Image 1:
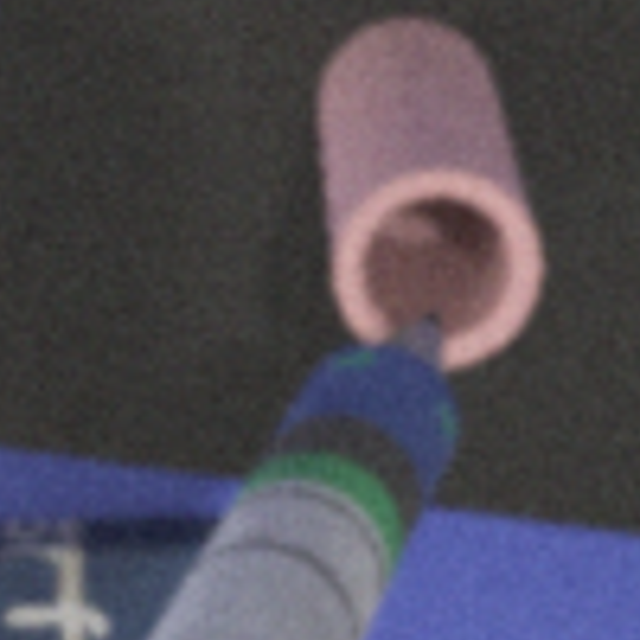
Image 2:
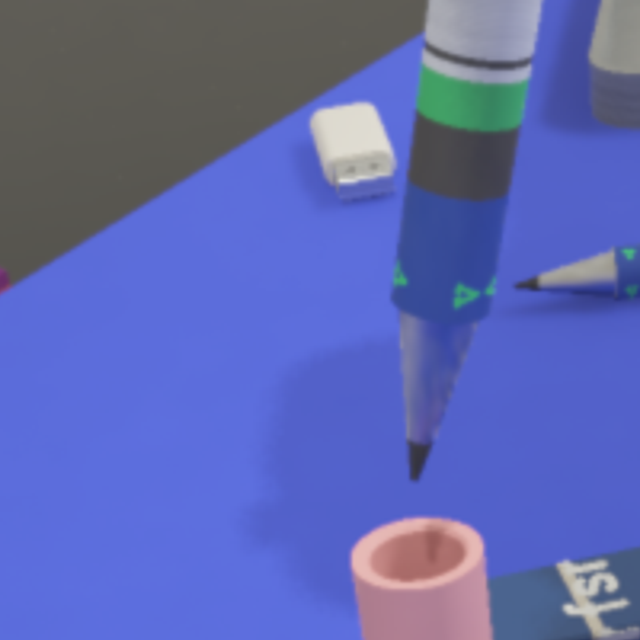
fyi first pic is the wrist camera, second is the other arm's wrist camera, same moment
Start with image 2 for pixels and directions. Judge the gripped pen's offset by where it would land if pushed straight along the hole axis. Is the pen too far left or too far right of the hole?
right

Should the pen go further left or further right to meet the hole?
left

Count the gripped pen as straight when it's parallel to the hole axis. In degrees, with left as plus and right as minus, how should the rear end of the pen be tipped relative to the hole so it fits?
+14°

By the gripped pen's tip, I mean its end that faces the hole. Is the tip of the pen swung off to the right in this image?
No.
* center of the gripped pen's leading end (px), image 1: x=434, y=317
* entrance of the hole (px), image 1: x=437, y=271
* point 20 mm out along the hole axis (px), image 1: x=457, y=375
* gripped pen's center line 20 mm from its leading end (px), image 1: x=375, y=426
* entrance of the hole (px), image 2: x=416, y=552
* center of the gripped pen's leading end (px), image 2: x=414, y=479
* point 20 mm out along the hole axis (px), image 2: x=395, y=378
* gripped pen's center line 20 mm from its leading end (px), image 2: x=442, y=291
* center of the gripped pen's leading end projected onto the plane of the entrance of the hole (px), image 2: x=423, y=550
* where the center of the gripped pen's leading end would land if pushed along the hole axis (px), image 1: x=427, y=275
